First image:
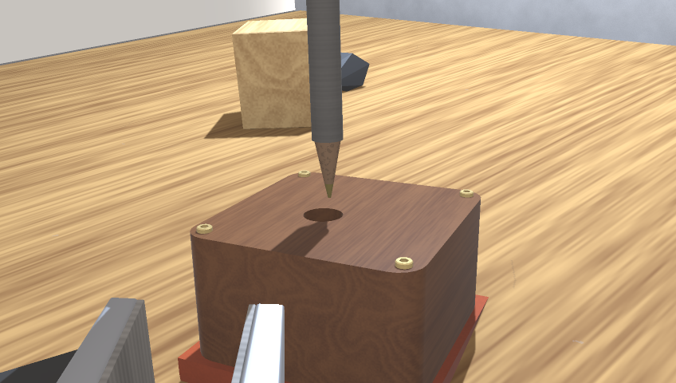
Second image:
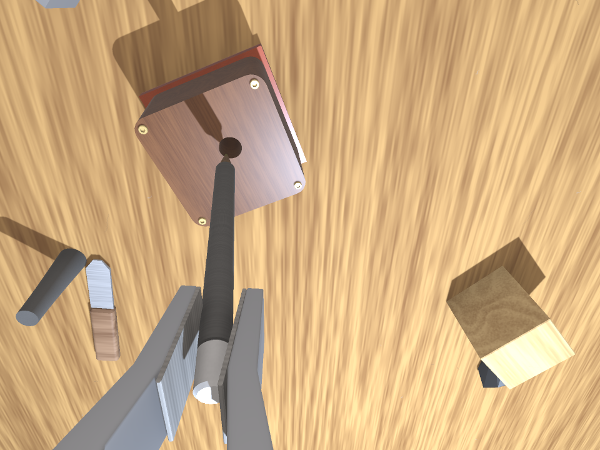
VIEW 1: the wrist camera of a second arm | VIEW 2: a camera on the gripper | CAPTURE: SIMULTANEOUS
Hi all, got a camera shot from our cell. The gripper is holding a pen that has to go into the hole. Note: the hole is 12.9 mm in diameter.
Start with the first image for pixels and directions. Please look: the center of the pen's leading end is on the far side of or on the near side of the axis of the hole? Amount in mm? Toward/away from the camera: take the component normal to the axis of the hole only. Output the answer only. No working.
Near side, 0.8 mm

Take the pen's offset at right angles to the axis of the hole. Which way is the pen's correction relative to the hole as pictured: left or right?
Left

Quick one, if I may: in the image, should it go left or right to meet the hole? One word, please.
left
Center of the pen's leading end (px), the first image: [329, 197]
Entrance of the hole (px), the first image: [323, 214]
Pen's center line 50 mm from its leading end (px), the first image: [324, 36]
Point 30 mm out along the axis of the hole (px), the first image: [321, 123]
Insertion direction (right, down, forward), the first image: [0.01, 0.95, 0.30]
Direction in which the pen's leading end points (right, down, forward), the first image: [0.03, 0.96, 0.29]
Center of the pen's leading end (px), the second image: [226, 154]
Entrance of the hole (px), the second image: [230, 147]
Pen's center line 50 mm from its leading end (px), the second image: [223, 202]
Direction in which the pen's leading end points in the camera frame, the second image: [-0.14, -0.57, 0.81]
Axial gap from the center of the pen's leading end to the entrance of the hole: 6.1 mm
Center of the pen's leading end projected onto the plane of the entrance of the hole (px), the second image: [226, 149]
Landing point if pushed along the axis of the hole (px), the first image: [329, 215]

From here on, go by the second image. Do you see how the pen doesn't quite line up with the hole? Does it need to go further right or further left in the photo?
It needs to go further right.

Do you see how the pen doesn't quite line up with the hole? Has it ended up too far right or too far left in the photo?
It's ended up too far left.
